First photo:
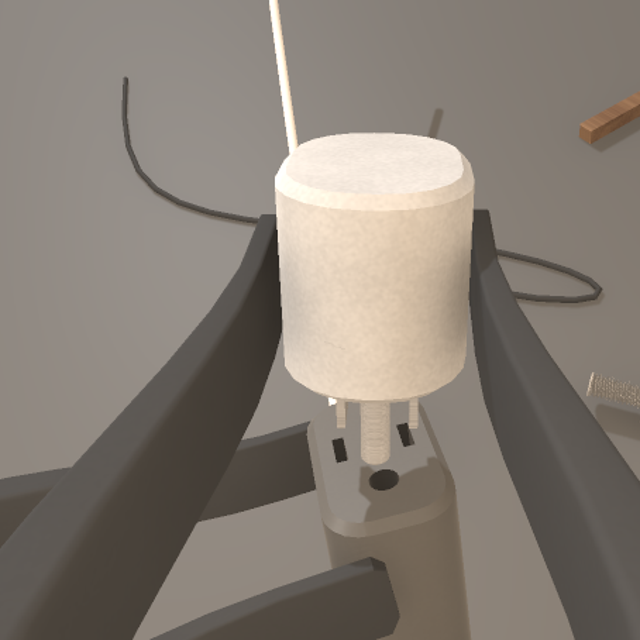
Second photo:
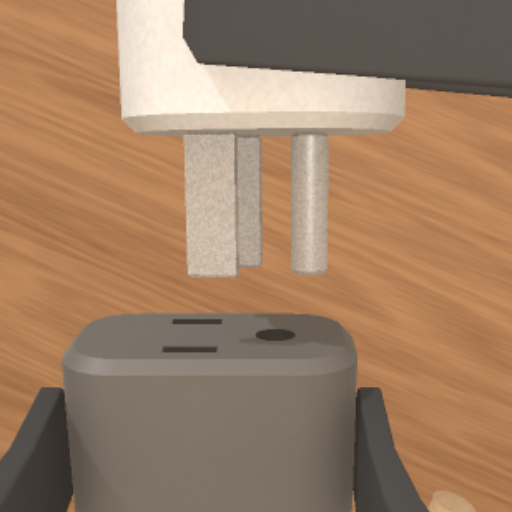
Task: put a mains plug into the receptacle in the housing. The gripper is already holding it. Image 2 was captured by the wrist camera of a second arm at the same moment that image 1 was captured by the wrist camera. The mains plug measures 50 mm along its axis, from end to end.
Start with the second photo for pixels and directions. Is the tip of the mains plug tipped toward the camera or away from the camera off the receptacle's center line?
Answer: Toward

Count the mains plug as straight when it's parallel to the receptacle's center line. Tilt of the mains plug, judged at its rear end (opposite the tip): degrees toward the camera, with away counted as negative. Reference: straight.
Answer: -7.1°

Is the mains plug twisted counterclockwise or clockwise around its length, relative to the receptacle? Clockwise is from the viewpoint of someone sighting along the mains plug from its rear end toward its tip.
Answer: Clockwise
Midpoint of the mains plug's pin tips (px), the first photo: [376, 436]
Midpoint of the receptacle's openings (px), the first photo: [377, 459]
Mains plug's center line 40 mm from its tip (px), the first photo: [376, 221]
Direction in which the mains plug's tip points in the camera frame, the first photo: [-0.03, 0.92, 0.40]
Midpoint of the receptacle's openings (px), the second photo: [231, 334]
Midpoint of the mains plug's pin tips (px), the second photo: [264, 272]
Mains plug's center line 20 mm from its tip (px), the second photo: [263, 112]
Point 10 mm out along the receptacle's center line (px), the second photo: [230, 261]
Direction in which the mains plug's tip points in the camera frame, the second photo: [0.00, 0.97, 0.26]
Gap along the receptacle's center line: 8.5 mm
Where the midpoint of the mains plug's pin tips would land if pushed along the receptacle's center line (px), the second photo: [264, 334]
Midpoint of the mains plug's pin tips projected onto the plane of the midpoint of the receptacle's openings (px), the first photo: [382, 474]
